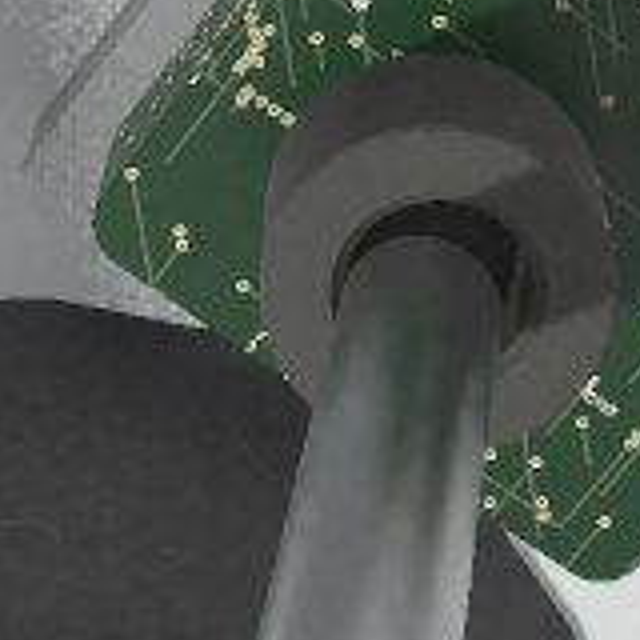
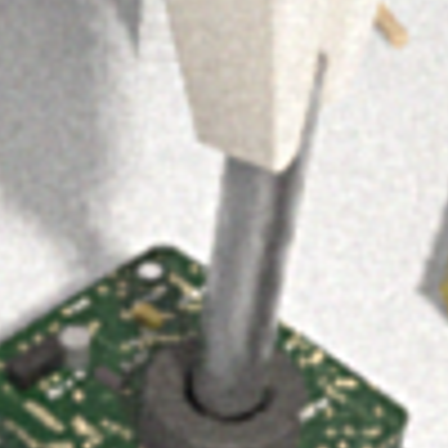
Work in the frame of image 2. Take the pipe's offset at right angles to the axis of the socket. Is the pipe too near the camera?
Yes
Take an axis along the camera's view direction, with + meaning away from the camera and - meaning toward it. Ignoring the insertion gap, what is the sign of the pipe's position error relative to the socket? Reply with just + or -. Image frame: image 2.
-
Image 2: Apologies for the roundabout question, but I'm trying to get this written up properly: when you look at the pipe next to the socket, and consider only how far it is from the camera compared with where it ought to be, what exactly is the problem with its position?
It's too close to the camera
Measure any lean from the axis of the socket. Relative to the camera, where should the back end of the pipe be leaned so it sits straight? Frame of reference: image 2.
Away from the camera
